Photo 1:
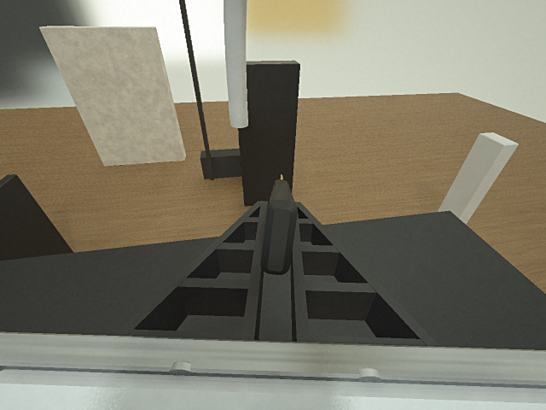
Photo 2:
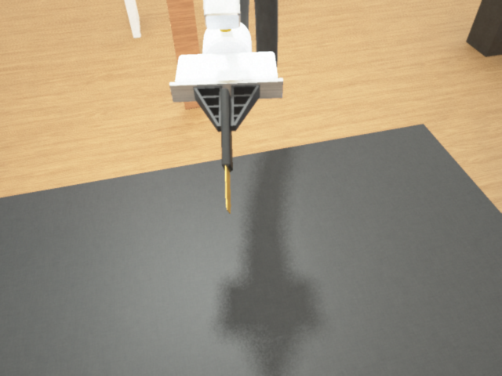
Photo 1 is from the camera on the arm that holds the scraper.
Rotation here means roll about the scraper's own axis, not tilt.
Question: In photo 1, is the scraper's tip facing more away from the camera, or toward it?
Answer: Away
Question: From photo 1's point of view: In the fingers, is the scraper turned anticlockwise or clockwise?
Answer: Clockwise
